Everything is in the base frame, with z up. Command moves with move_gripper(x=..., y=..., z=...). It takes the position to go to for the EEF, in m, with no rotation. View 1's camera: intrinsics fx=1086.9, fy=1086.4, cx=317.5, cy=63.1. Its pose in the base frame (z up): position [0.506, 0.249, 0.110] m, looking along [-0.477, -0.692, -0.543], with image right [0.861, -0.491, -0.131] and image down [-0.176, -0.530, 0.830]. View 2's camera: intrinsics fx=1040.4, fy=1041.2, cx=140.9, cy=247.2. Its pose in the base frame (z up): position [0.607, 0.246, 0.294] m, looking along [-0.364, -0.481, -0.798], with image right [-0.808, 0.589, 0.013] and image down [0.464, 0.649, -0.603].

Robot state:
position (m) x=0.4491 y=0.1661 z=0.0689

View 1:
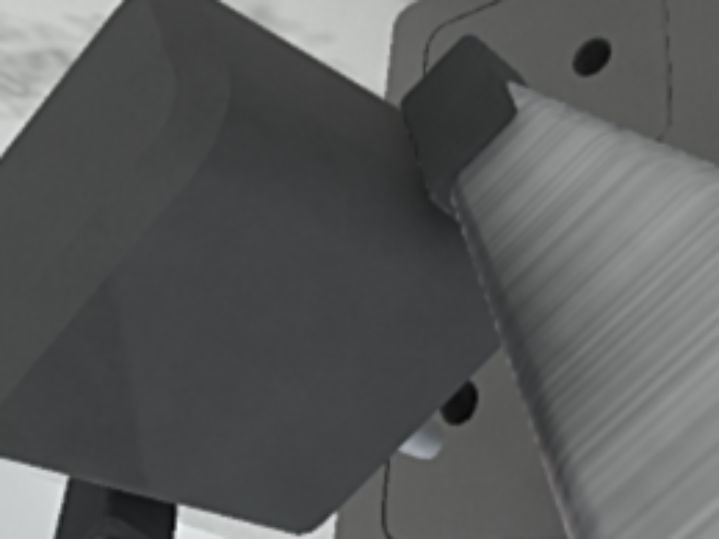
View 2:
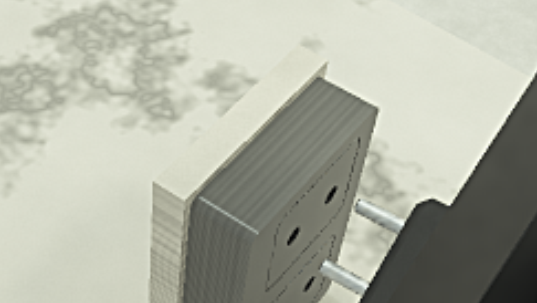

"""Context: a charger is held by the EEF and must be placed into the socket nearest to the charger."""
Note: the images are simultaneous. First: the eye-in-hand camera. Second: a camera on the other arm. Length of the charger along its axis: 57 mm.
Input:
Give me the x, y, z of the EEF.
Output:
x=0.4491 y=0.1661 z=0.0689

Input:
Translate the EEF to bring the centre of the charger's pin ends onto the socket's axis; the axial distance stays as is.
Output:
move_gripper(x=0.4463, y=0.1654, z=0.0666)
